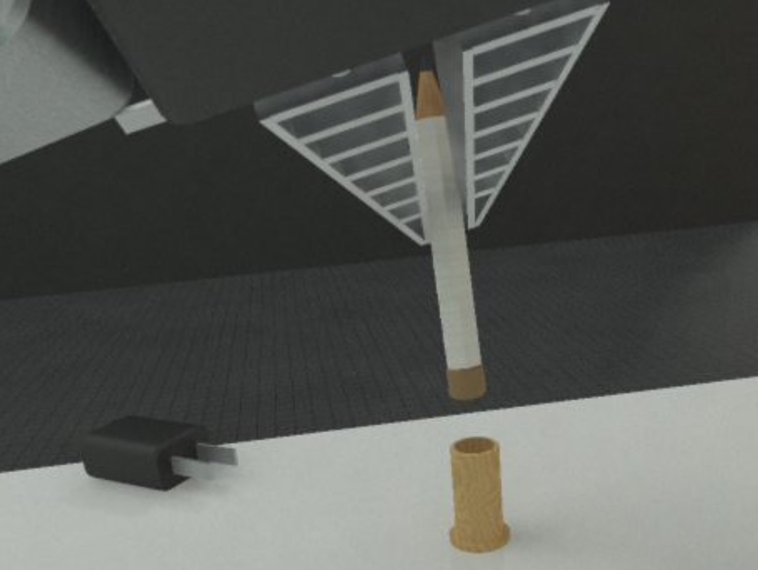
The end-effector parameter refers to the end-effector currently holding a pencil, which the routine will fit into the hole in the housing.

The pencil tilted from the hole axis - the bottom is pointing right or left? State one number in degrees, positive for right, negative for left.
4
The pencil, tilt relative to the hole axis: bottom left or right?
Right
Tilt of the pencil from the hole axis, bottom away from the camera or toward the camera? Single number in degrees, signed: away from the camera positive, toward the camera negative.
-5
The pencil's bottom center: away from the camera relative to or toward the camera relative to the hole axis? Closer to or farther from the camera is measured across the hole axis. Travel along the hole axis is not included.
Away
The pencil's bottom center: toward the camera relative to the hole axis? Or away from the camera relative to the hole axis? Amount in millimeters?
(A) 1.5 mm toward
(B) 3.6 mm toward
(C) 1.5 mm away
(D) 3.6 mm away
D
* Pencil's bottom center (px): [468, 395]
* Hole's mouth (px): [474, 445]
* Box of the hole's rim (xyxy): [454, 437, 494, 453]
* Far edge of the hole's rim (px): [473, 437]
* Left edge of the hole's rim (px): [454, 446]
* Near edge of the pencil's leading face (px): [468, 399]
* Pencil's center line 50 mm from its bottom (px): [445, 219]
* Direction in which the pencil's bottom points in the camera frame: [0.13, 0.96, 0.25]
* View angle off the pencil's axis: 75°
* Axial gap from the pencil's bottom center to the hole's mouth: 14.1 mm
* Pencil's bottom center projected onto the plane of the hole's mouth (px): [471, 440]
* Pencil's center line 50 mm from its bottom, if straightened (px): [457, 219]
